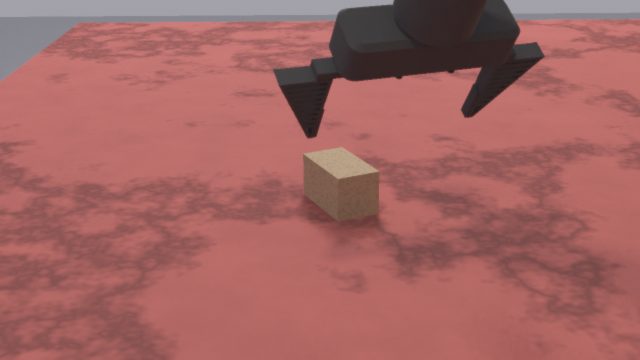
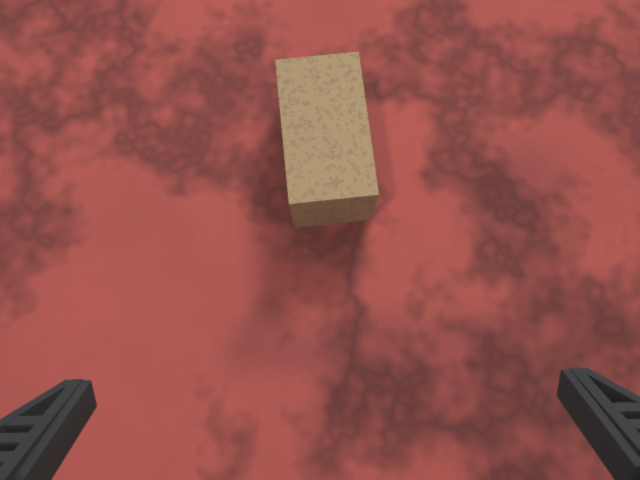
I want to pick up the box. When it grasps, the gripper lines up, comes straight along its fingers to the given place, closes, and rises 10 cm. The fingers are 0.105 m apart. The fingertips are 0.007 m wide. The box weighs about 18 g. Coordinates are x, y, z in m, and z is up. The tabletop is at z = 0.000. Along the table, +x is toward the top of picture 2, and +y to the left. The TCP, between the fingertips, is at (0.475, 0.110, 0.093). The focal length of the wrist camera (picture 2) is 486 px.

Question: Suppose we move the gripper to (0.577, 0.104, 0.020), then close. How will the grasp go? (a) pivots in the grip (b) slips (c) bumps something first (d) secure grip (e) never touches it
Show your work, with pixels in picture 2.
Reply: Open fingertips: (212, 128) and (461, 121)
Their height above the table: 0.020 m
Way in: clear.
The fingers overlap it by 0.019 m from their tips.
Width at the pads: 0.034 m
Once gripped, the pads press on it head-on.
Weight: about 18 g
Center of mass: (325, 143)
The pads can hold that.
Answer: d

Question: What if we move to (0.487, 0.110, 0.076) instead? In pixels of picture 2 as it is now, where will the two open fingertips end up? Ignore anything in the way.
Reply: (129, 340) and (522, 331)

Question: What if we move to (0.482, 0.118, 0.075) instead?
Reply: (98, 359) and (492, 350)

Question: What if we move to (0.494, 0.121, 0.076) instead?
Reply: (90, 316) and (479, 306)
